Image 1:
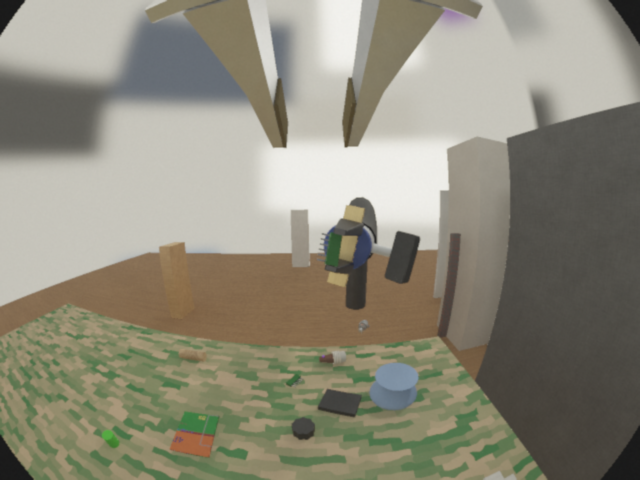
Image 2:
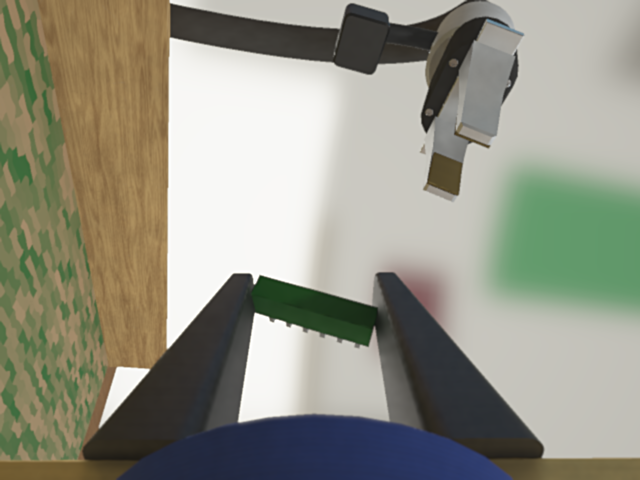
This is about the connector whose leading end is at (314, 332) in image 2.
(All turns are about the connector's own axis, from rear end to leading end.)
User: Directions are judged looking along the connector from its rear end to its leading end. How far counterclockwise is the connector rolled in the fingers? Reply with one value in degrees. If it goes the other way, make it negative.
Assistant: -17.7

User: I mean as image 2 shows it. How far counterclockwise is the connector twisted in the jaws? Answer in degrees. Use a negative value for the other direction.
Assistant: -17.7

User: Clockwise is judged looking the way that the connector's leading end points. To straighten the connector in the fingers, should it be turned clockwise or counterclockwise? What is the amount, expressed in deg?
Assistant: 17.7° counterclockwise
